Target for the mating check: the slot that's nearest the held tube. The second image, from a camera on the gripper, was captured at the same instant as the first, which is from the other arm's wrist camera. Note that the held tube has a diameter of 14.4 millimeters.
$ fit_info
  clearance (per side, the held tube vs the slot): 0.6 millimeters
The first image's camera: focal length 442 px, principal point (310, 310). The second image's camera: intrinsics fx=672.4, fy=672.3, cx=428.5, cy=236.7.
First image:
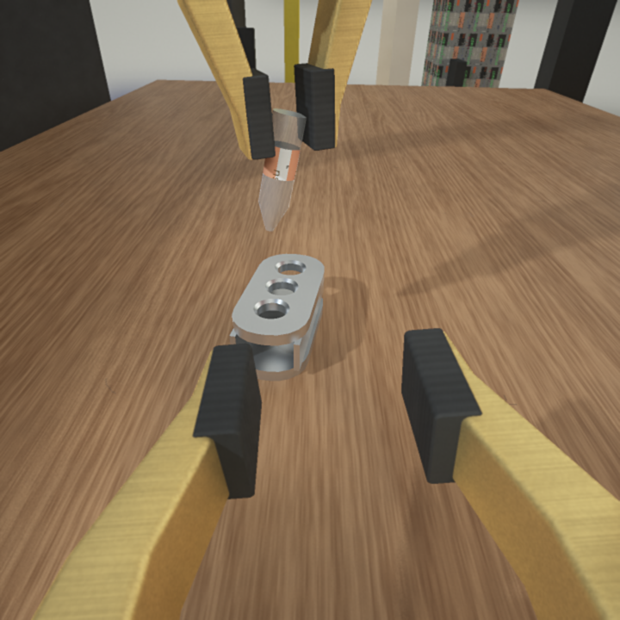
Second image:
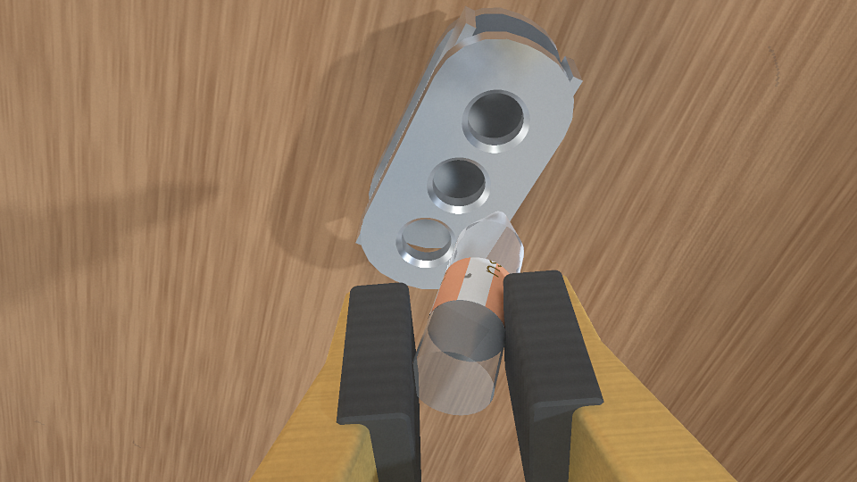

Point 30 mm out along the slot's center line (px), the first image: (269, 257)
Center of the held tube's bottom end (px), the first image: (269, 229)
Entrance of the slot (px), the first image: (271, 308)
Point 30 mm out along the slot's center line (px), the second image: (501, 173)
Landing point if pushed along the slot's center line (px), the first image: (271, 303)
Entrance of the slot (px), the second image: (495, 122)
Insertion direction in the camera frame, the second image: [0.03, -0.55, 0.83]
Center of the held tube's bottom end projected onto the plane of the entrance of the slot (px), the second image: (491, 138)
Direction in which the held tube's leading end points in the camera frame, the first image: [-0.21, 0.84, 0.51]
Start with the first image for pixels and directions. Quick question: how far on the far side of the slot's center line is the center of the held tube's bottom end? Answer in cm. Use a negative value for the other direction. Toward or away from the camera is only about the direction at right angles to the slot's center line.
0.50
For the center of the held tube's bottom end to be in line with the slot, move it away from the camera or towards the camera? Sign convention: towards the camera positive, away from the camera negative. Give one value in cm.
0.50
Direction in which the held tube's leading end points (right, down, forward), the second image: [0.23, -0.54, 0.81]
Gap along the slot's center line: 4.21 cm
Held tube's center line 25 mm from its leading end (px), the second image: (479, 284)
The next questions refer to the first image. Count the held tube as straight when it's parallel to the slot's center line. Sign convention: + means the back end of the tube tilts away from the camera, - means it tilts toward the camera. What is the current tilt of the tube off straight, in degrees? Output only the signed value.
+2.4
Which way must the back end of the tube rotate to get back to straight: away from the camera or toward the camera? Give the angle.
Toward the camera, 2.4°
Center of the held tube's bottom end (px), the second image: (499, 218)
